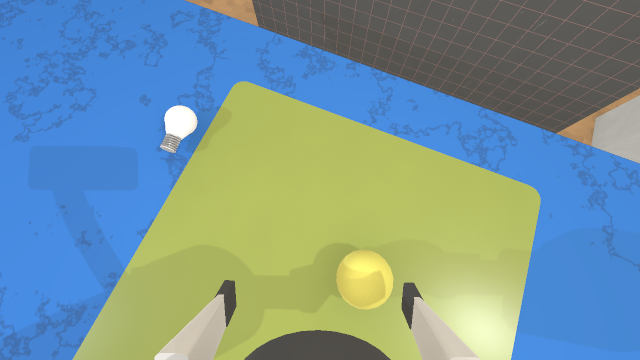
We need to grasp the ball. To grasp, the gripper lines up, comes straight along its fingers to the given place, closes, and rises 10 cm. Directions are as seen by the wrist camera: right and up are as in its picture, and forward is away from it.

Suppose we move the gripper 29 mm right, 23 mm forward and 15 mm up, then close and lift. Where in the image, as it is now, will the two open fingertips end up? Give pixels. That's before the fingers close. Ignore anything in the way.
(293, 253) and (436, 255)

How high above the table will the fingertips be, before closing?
33 mm

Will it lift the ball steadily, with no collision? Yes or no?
No

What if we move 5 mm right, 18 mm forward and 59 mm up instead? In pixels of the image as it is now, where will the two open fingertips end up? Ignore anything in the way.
(253, 183) and (401, 185)

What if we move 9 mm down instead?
(235, 310) and (402, 313)
